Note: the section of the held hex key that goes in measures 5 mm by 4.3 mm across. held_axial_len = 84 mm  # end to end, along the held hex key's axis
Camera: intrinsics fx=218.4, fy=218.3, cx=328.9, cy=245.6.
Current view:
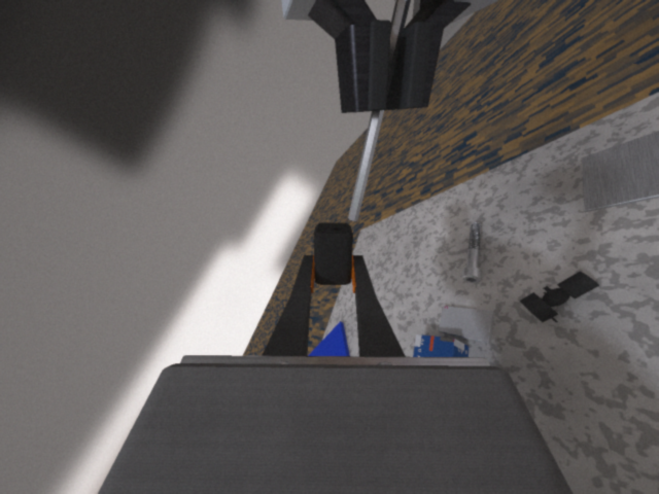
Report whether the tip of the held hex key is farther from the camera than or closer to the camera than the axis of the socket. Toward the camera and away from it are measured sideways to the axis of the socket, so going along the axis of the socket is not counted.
closer

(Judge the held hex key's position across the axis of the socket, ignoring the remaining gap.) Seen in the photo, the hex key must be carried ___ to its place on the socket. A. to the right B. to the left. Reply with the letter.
B

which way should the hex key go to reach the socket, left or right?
left

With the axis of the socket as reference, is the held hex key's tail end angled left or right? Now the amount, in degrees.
10° right

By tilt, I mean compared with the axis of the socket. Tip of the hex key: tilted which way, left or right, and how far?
10° to the left

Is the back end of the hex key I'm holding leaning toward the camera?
Yes.

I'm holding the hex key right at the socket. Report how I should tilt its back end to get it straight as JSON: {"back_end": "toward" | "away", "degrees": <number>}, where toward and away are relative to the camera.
{"back_end": "away", "degrees": 6}

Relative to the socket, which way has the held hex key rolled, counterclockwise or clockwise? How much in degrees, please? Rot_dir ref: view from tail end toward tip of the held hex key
Unclear from this view: somewhere between 5° clockwise and 44° counterclockwise. I'd look again from closer, or from another side.
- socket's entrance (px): [337, 229]
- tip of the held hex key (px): [352, 219]
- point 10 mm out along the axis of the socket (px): [337, 210]
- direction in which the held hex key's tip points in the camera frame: [-0.17, 0.88, 0.45]

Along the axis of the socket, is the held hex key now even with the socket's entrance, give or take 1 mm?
no
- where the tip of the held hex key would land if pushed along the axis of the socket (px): [352, 232]
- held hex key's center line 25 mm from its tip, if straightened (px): [354, 167]
